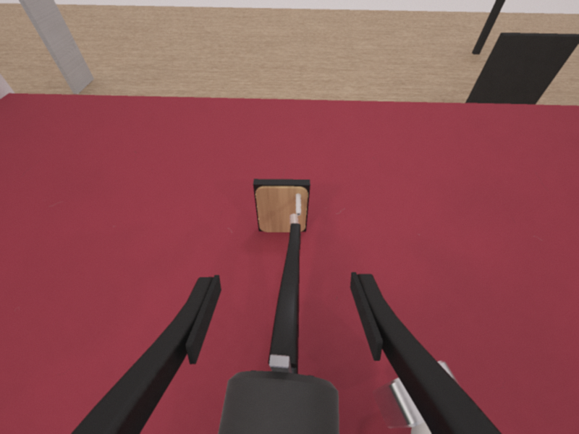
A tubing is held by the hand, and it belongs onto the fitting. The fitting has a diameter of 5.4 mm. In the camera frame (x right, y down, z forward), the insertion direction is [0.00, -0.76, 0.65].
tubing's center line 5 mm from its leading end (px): (293, 220)
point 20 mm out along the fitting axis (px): (298, 230)
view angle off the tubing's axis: 54°
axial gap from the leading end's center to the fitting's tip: 0.0019 m
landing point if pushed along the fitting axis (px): (293, 214)
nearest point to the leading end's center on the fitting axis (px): (298, 215)

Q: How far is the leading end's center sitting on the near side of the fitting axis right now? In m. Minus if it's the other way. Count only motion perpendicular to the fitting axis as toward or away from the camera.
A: -0.0006

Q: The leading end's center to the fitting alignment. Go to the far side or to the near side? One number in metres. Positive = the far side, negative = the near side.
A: -0.0006

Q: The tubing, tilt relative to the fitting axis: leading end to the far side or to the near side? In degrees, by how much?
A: Can't tell exactly from this view: probably between 13° to the near side and 25° to the far side. I'd look again from closer, or from another side.

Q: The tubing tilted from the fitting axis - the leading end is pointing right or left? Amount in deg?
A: Unclear from this view: probably between 16° left and 17° right. A closer look or another angle would help.
